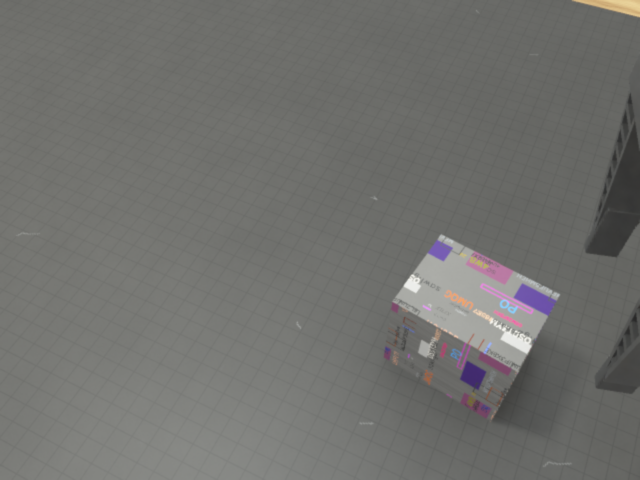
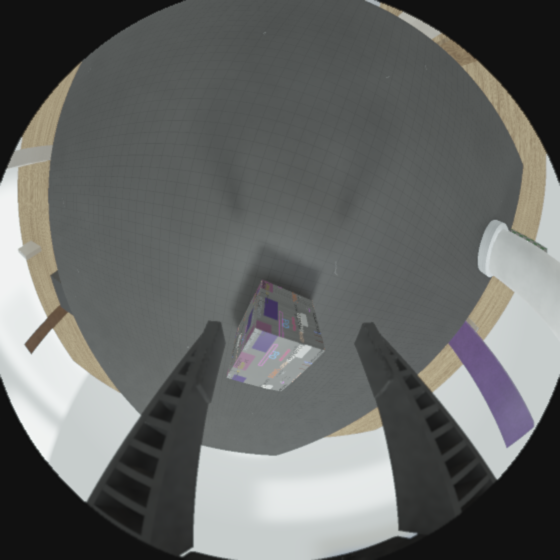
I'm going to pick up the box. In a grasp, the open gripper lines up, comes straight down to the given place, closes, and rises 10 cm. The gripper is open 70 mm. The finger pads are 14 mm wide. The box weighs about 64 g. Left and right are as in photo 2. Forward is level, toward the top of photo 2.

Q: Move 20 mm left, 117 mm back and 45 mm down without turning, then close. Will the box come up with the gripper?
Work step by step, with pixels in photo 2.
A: Open fingertips: (236, 375) and (299, 377)
Their height above the table: 40 mm
Way in: clear.
Between the pads: nothing. They close 6 mm to the side of it.
Answer: No

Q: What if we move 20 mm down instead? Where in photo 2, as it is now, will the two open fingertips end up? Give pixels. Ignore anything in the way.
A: (231, 309) and (347, 311)

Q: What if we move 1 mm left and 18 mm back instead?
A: (227, 354) and (347, 354)
